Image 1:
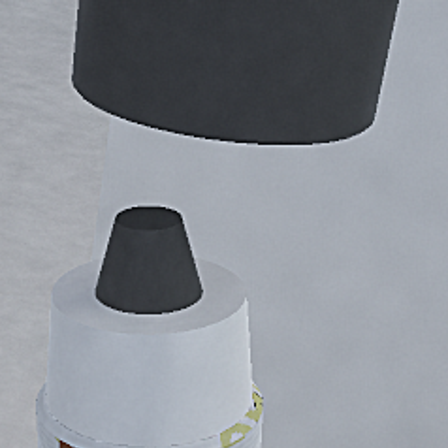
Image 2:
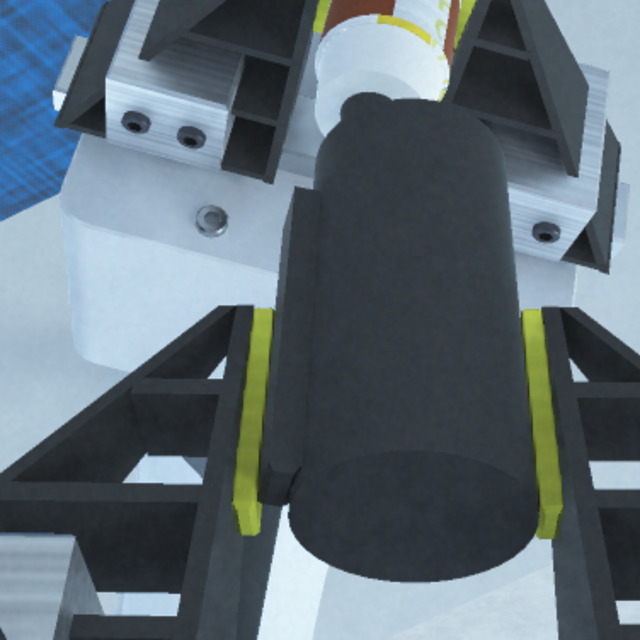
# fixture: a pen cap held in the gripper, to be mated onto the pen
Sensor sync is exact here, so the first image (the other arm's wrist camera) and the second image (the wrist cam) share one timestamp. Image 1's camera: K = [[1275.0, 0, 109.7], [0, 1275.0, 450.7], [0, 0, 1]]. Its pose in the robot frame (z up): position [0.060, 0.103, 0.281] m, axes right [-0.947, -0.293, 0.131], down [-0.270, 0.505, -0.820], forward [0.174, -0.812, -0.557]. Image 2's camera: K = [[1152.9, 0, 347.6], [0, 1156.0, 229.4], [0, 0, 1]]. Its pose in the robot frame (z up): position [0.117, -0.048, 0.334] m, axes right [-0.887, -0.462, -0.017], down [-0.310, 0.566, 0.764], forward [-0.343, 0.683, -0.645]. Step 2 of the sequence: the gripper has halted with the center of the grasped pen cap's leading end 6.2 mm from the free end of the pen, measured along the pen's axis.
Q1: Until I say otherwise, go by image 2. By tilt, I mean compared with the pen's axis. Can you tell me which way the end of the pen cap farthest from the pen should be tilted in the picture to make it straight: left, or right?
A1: Left

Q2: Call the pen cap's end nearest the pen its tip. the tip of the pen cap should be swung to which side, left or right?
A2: right

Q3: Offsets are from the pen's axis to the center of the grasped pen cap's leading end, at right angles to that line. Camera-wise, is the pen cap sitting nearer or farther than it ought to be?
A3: nearer

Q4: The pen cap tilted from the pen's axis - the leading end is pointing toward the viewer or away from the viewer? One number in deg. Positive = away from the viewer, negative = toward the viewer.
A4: 1

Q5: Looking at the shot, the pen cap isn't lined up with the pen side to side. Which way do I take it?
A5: Left

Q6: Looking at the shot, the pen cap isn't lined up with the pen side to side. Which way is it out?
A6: Right
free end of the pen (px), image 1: (148, 217)
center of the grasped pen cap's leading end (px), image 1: (222, 100)
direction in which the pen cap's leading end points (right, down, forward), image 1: [-0.10, 0.86, 0.50]
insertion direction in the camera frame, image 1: [0.02, 0.85, 0.52]
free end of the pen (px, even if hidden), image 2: (364, 147)
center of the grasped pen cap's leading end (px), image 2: (409, 171)
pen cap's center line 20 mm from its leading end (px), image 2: (411, 324)
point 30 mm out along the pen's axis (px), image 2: (315, 371)
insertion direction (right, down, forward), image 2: [0.15, -0.71, 0.69]
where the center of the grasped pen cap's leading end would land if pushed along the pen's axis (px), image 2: (416, 131)
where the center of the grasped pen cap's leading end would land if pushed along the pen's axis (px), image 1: (219, 194)

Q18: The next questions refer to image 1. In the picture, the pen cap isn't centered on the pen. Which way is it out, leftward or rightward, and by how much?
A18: Rightward, 5 mm

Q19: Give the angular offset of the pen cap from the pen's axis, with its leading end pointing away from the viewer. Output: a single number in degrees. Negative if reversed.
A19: -2

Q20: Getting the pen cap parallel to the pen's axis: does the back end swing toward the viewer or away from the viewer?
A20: toward

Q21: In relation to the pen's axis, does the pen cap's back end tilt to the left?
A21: no

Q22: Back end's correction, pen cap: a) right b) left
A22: b
